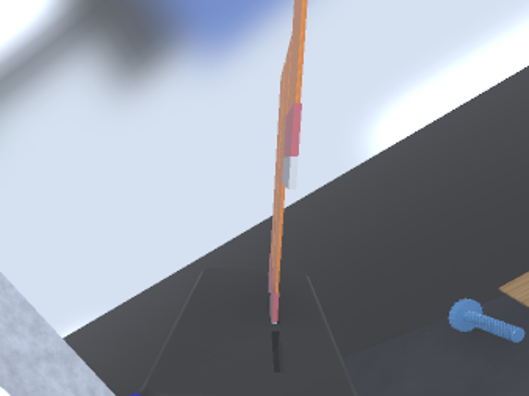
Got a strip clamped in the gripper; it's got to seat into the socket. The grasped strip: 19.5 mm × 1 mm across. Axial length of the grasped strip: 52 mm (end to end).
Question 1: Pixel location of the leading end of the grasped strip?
(288, 186)
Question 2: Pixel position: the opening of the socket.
(277, 348)
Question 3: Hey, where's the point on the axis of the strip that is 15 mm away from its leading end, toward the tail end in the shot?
(295, 69)
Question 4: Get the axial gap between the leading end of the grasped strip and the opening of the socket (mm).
26.6
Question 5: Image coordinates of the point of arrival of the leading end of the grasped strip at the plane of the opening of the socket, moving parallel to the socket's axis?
(277, 347)
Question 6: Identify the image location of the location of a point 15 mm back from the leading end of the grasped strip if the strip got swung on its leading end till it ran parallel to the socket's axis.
(296, 69)
